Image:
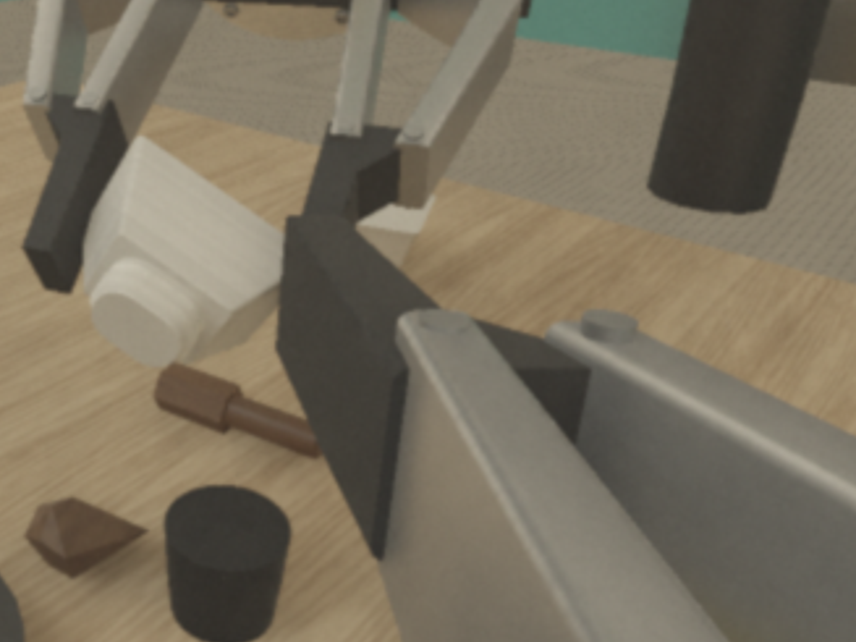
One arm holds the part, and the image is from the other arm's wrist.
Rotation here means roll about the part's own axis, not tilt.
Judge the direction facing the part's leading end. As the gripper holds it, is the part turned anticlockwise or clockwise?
clockwise

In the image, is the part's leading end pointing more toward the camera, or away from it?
toward

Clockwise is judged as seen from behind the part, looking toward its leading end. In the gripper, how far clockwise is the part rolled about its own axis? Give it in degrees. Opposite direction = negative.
-30.8

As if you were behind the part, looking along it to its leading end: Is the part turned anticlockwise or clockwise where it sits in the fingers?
anticlockwise
